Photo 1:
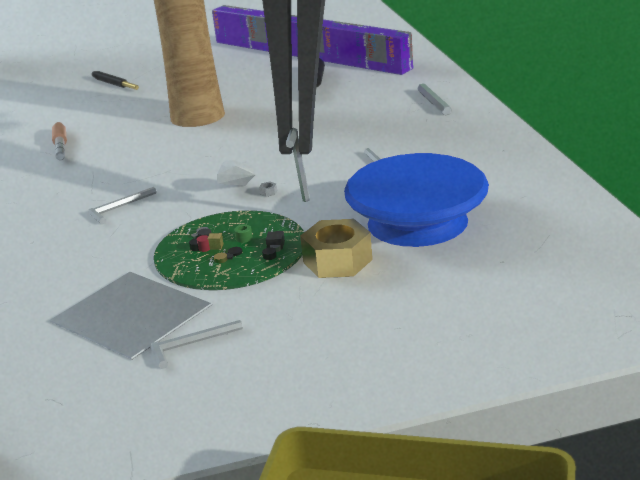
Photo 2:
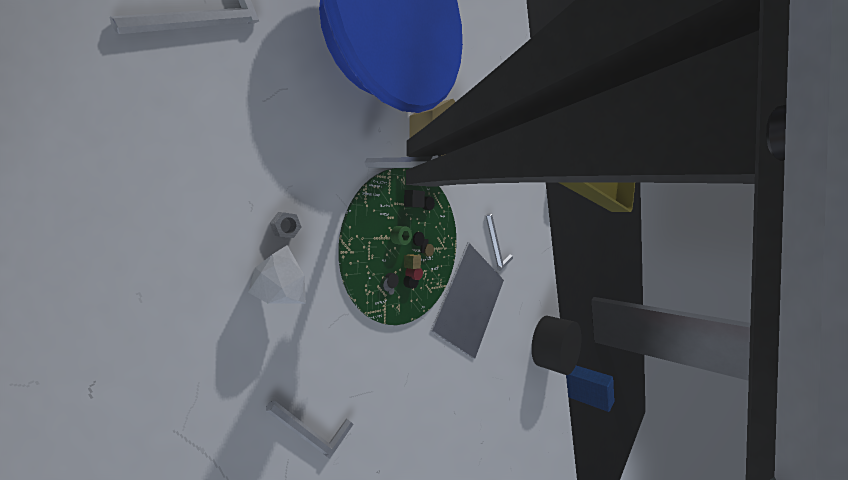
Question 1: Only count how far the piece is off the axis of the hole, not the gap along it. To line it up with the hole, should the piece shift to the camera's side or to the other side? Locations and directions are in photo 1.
the camera's side
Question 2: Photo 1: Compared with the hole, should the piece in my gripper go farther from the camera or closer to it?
It should go closer to the camera.
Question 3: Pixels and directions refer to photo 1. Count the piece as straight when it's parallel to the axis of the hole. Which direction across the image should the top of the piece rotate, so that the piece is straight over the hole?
Right
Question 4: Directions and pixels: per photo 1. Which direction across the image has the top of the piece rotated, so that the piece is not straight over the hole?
Left
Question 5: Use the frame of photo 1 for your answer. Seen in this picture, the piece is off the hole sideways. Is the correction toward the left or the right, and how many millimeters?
Toward the left, 38 mm
